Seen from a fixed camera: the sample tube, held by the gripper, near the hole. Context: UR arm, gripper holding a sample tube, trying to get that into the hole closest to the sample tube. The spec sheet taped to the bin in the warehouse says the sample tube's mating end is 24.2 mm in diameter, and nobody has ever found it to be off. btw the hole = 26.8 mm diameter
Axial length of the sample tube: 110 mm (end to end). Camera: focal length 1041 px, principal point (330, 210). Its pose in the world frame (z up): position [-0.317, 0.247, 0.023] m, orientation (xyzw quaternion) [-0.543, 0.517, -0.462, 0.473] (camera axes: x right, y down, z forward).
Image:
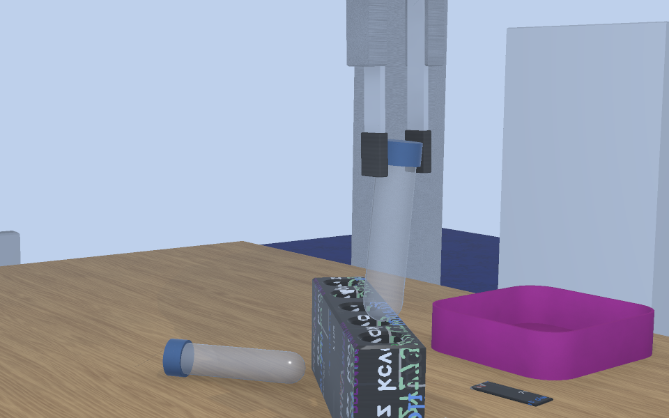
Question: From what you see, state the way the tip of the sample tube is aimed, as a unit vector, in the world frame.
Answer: [-0.01, 0.08, -1.00]
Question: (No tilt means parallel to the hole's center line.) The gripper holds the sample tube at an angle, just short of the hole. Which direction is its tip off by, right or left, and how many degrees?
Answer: Left, 4 degrees
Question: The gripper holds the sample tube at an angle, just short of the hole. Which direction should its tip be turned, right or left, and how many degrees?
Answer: Right, 4 degrees
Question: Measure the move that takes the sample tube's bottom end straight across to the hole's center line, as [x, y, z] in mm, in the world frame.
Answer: [6.4, -1.0, 0.0]
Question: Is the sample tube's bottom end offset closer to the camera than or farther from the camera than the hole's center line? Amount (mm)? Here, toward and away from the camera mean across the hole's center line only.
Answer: Unclear from this view: somewhere between 14.0 mm closer and 3.0 mm closer. I'd look again from closer, or from another side.
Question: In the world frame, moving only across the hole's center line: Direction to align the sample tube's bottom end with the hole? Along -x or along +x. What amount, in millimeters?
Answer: Unclear from this view: probably between 2.0 mm +x and 13.0 mm +x. I'd look again from closer, or from another side.
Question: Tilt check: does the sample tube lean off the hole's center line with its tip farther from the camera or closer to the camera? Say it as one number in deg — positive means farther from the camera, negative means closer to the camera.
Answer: 0
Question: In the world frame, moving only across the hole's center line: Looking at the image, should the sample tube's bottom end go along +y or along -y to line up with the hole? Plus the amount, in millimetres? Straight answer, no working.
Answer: -y, 1.0 mm
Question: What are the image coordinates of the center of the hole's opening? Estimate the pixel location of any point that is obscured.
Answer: (382, 337)
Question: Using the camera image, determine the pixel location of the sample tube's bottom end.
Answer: (381, 320)
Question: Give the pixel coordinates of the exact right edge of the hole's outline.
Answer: (404, 337)
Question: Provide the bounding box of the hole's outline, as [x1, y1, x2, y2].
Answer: [360, 331, 403, 342]
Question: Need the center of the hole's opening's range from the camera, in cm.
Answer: 64.8 cm
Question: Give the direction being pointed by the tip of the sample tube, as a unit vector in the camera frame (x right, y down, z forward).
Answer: [-0.09, 0.99, 0.12]
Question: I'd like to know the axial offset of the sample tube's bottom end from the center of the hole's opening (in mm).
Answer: 11.9 mm
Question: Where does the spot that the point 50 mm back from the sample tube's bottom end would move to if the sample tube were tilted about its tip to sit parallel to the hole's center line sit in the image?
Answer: (382, 239)
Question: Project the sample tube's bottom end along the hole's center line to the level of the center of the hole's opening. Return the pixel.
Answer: (380, 339)
